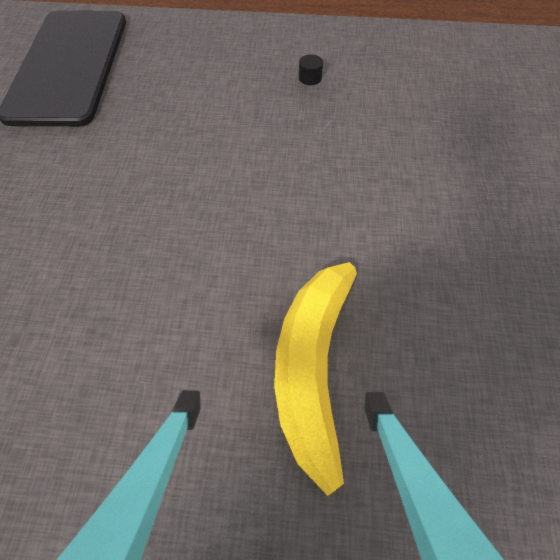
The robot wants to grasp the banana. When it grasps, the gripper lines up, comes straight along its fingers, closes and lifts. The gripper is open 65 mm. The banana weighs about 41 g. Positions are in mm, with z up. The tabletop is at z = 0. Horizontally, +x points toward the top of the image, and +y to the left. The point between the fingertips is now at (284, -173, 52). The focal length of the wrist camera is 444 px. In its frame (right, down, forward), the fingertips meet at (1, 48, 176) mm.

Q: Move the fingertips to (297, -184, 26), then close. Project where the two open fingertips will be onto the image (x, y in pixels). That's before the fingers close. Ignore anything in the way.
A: (235, 386) and (376, 388)

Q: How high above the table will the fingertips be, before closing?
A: 26 mm

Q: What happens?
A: The fingers miss it, and close on air.
